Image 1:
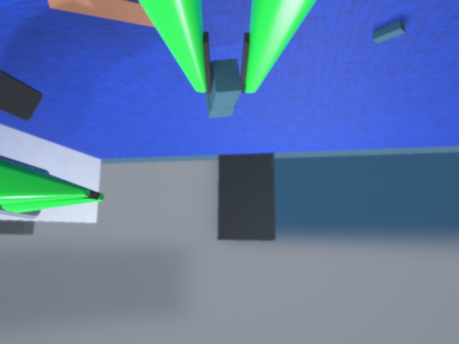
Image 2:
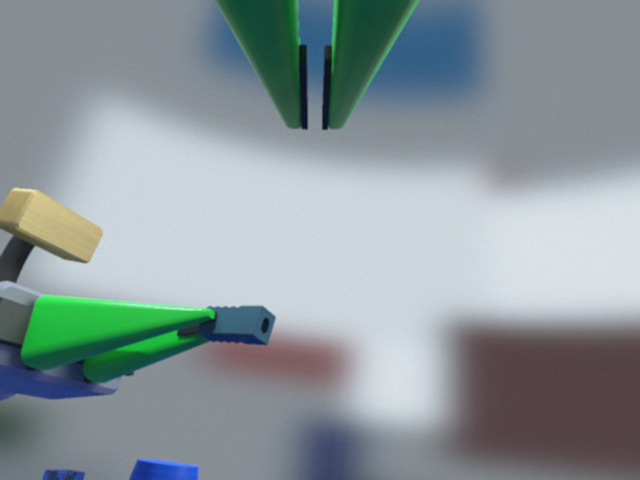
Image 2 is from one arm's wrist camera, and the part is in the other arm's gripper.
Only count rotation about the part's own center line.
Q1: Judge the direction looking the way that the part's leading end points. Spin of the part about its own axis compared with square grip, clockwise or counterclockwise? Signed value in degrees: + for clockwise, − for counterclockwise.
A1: -8
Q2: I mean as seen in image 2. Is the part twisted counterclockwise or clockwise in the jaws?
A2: Clockwise
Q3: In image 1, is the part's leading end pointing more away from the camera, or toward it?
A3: Away
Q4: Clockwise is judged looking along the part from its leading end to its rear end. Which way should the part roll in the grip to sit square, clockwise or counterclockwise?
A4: Counterclockwise
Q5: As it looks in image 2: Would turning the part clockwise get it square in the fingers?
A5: No
